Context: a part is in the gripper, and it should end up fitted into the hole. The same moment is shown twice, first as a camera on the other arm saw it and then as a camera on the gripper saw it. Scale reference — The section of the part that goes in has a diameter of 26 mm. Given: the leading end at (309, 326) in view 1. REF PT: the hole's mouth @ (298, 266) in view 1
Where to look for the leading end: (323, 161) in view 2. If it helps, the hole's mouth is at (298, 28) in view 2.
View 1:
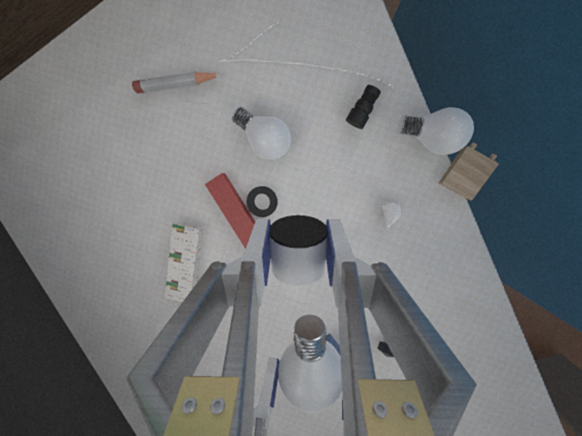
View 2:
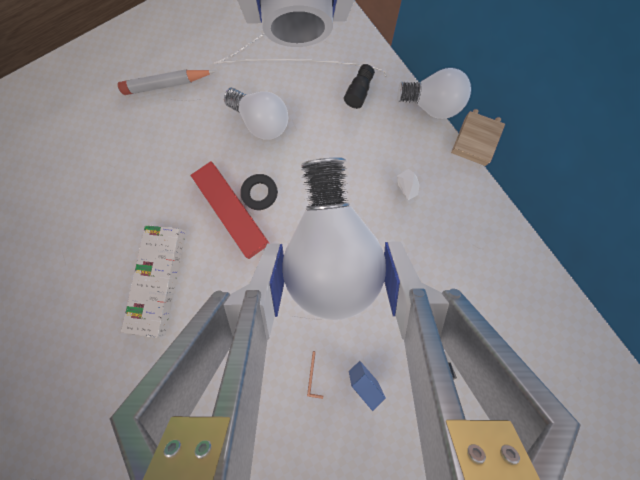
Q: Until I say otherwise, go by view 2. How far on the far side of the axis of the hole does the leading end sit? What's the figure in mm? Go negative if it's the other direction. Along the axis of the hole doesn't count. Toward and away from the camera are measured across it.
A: 6
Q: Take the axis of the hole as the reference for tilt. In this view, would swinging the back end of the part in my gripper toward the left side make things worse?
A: No
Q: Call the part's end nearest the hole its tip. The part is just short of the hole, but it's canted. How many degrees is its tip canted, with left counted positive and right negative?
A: +3°
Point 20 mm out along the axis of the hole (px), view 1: (297, 289)
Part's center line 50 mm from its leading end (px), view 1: (310, 364)
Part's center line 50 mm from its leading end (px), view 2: (332, 250)
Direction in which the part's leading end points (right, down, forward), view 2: [-0.10, -0.98, -0.14]
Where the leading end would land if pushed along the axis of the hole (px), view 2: (316, 34)
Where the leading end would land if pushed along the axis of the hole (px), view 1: (312, 261)
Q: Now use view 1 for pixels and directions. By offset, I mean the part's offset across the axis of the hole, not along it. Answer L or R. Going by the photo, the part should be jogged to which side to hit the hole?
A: L
